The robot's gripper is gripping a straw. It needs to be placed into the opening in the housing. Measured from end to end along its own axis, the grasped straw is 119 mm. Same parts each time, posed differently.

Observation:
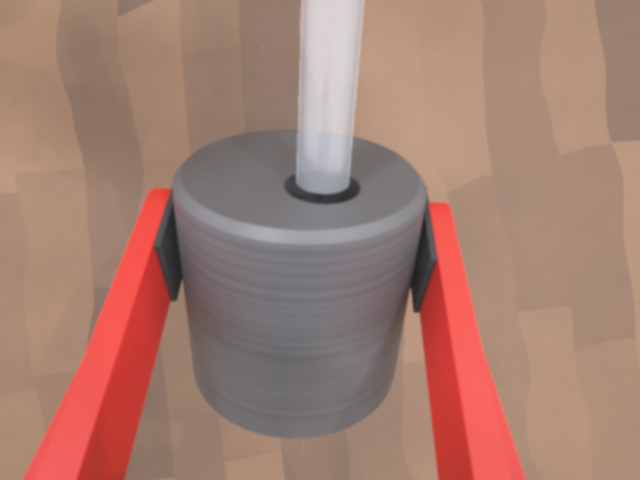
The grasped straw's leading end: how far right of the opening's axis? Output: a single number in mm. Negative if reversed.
0
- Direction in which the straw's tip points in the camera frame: [-0.05, 0.84, 0.53]
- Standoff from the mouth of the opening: 1 mm

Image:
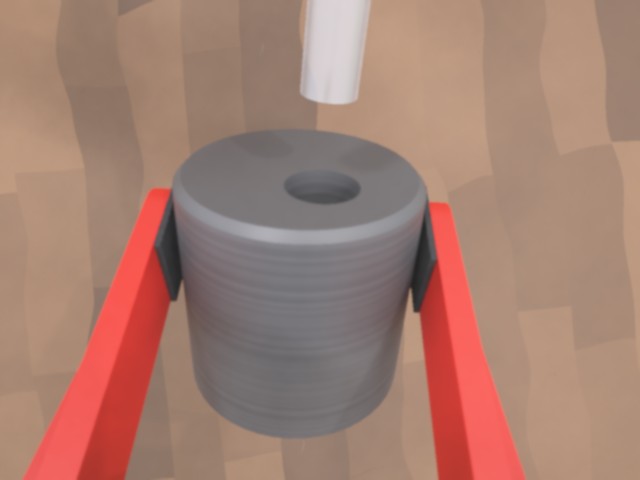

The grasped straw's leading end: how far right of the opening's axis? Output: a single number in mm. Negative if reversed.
0
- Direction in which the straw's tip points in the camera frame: [-0.10, 0.84, 0.54]
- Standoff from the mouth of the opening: 19 mm

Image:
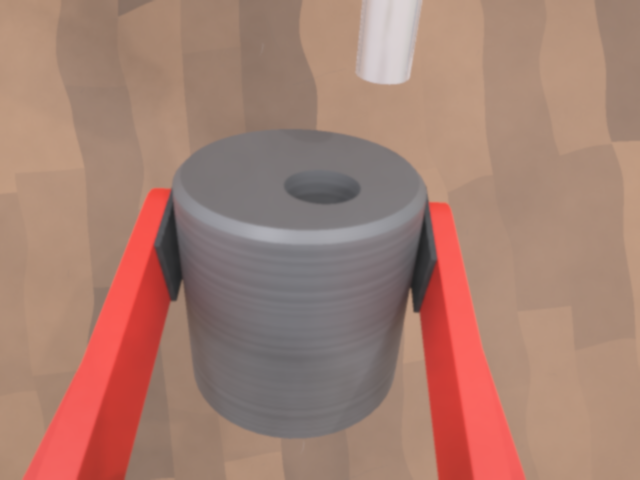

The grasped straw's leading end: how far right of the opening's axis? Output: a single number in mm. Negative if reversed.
+10
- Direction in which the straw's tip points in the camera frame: [-0.05, 0.78, 0.62]
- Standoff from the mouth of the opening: 21 mm

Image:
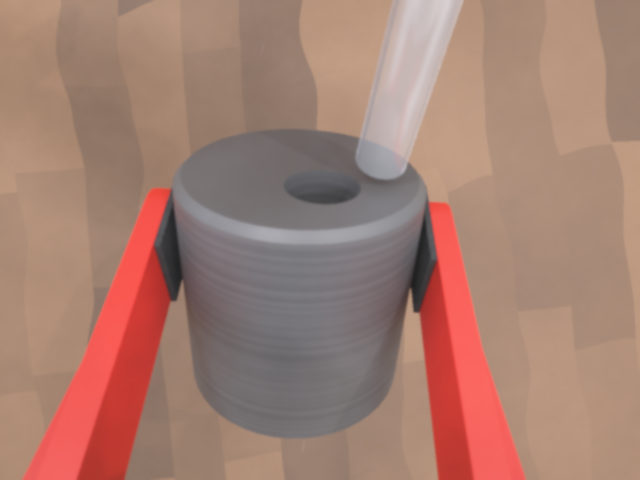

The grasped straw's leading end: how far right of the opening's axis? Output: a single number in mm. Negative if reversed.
+11
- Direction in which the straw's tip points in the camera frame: [-0.13, 0.62, 0.78]
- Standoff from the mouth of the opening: 4 mm

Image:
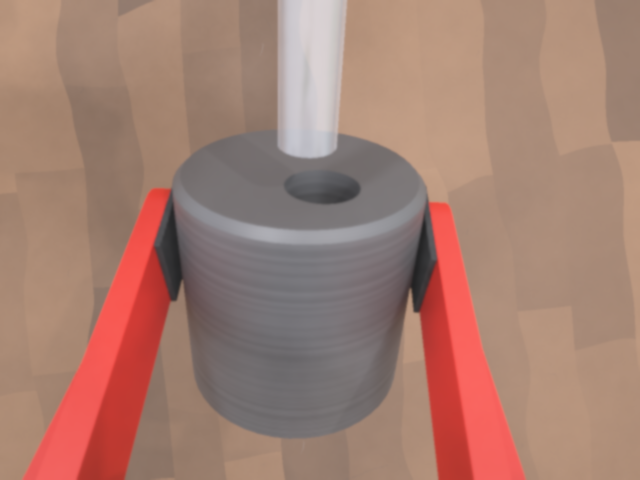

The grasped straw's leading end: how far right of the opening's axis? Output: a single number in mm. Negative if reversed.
-3
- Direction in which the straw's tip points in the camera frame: [-0.05, 0.82, 0.57]
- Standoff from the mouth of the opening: 11 mm

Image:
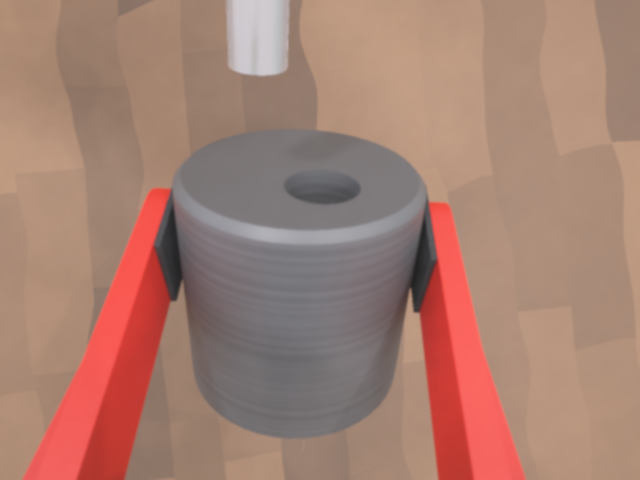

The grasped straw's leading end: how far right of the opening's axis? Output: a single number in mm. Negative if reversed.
-13
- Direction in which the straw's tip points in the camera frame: [-0.07, 0.82, 0.57]
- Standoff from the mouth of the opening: 23 mm

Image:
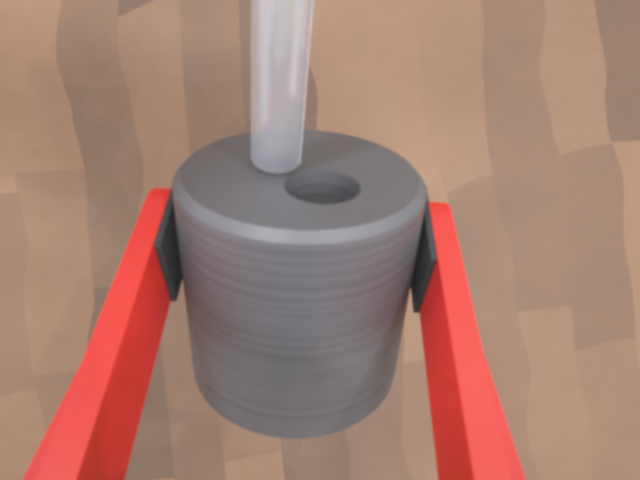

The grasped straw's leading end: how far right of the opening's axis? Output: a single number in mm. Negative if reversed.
-10
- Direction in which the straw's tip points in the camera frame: [-0.10, 0.70, 0.71]
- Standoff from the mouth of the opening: 2 mm

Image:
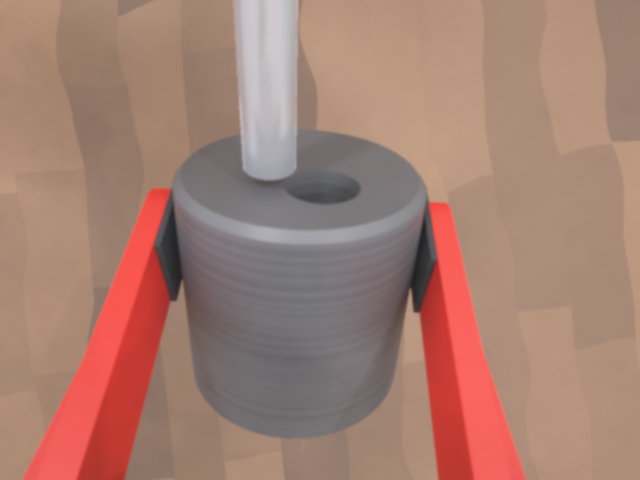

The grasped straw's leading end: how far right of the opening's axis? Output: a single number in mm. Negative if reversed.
-11
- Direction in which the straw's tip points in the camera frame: [-0.04, 0.79, 0.61]
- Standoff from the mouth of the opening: 3 mm
